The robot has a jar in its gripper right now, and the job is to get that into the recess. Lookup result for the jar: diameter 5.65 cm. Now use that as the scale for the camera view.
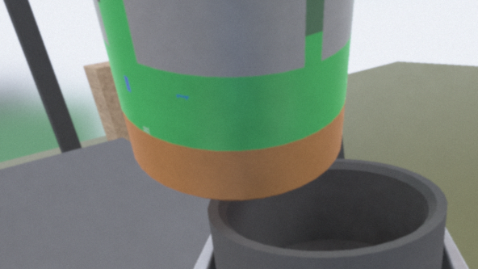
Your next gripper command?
Swing the jar's rear end 3° left and 17° to the far side, pivoting on its leading end. Move the jar 23.3 mm right and 7.4 mm to the near side. Then slide it straight in.

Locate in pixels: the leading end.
(240, 139)

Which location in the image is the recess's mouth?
(327, 197)

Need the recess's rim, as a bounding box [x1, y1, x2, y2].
[225, 163, 429, 246]

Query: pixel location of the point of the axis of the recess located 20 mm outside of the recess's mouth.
(325, 128)

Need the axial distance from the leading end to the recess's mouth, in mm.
16.0 mm

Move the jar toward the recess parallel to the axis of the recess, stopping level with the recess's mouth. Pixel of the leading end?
(246, 192)

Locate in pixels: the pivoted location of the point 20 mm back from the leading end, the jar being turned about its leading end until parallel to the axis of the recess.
(232, 65)
